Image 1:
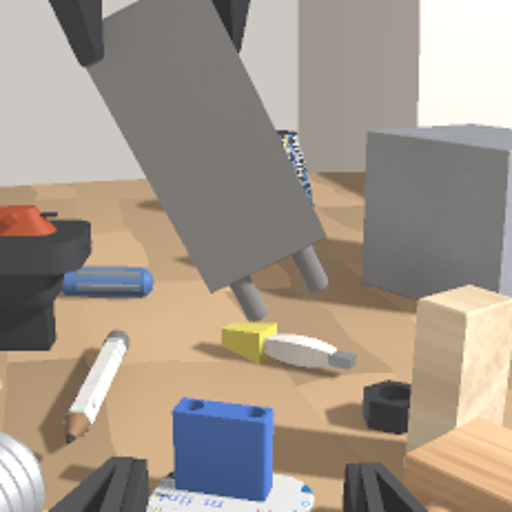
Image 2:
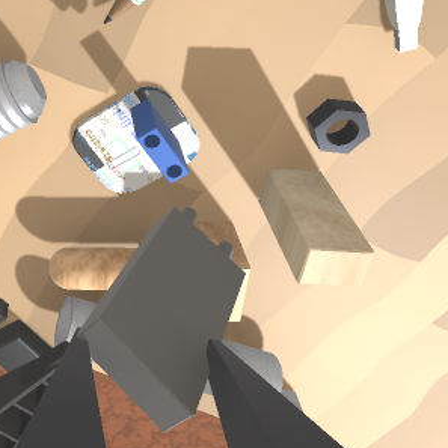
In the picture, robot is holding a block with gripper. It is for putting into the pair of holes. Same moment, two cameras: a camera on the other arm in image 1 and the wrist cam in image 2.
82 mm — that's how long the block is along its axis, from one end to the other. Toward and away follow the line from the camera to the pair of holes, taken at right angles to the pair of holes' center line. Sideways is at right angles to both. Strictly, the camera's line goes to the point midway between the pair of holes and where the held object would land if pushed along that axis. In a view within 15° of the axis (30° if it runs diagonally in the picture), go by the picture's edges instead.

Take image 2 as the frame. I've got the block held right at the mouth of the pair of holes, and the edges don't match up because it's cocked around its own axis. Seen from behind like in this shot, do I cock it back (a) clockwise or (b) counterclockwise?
a
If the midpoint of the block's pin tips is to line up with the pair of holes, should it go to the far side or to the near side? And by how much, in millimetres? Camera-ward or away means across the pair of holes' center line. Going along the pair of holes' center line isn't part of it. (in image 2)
Near side, 15.1 mm
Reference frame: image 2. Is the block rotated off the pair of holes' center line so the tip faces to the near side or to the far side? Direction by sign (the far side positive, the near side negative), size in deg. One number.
18
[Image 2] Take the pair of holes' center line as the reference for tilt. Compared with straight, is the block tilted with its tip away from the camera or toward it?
It's tilted with its tip away from the camera.
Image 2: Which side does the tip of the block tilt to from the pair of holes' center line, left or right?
Right
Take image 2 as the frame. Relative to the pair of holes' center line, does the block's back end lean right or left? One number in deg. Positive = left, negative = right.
20
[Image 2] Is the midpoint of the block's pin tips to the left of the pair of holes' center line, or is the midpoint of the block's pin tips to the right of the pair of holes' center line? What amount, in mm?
Right, 7.4 mm
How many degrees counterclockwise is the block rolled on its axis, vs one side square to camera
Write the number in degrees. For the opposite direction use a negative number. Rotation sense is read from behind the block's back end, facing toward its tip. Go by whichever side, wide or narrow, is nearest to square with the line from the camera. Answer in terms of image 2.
-19
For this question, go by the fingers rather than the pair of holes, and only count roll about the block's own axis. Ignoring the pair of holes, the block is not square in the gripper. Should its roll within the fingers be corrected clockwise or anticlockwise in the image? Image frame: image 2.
Anticlockwise
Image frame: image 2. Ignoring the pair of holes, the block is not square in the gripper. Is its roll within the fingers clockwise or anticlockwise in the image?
Clockwise
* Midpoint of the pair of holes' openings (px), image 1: (222, 408)
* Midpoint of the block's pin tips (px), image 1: (288, 301)
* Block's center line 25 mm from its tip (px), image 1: (245, 218)
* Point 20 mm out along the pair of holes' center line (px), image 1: (222, 338)
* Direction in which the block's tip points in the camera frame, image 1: [0.44, 0.81, 0.39]
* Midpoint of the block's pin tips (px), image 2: (207, 230)
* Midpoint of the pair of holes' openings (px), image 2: (163, 156)
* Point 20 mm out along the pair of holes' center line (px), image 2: (171, 186)
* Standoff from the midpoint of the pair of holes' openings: 30.4 mm
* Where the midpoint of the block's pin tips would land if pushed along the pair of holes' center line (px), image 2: (191, 181)
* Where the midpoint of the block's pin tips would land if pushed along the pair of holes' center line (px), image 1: (286, 411)
